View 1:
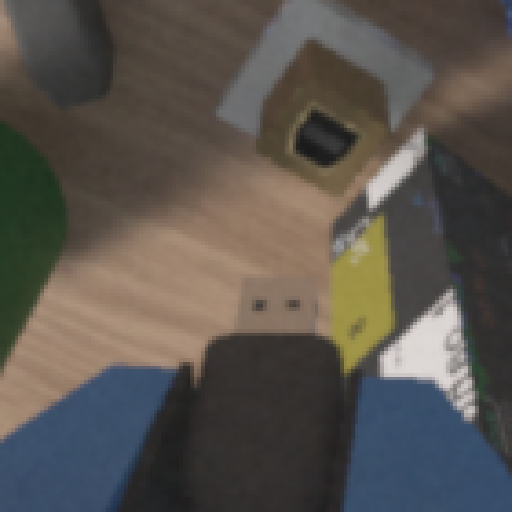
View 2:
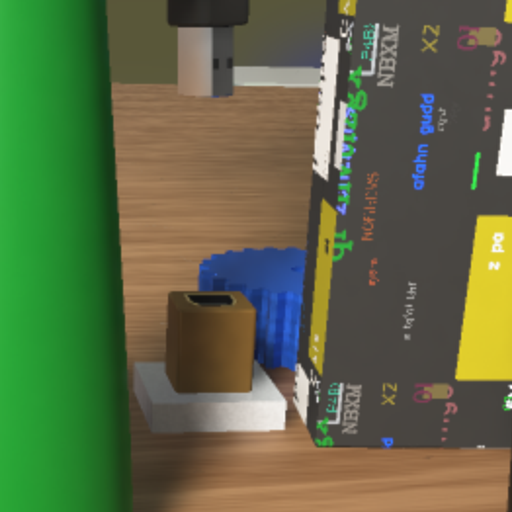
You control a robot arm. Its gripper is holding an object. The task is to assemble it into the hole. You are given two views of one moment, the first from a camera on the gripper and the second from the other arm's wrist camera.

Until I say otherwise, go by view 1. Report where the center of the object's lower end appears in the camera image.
[281, 303]
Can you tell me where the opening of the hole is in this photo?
[322, 141]
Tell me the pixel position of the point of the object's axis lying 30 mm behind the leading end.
[261, 499]
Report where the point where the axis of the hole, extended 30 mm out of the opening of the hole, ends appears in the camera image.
[321, 255]
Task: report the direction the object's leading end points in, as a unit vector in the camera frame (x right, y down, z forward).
[-0.08, -0.52, 0.85]
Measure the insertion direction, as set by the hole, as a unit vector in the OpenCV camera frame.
[-0.10, -0.56, 0.82]
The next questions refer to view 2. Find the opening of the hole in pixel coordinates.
[211, 300]
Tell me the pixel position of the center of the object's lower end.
[207, 95]
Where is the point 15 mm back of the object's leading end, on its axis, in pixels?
[208, 7]
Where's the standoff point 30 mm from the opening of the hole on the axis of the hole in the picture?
[220, 143]
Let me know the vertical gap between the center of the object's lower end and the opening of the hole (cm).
3.9 cm
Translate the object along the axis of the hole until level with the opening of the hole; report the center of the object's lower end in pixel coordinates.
[197, 304]
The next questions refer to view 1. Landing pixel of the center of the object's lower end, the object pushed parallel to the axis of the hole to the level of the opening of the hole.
[292, 144]
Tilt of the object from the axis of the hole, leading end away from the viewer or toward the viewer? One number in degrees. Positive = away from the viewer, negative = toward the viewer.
2
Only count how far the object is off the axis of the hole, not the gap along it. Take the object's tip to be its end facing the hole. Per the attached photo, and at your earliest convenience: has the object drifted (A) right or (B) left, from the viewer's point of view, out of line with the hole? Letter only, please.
B
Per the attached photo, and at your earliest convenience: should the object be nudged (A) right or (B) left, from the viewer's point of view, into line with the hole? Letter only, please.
A
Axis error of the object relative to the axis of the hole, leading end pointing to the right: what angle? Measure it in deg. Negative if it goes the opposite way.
2
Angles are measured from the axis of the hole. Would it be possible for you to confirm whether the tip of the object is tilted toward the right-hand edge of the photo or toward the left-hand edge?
It is tilted toward the right-hand edge.
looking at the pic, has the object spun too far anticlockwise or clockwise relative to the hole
anticlockwise
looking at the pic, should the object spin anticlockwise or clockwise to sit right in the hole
clockwise
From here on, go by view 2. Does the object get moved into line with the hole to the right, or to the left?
right
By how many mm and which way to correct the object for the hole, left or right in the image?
3 mm right
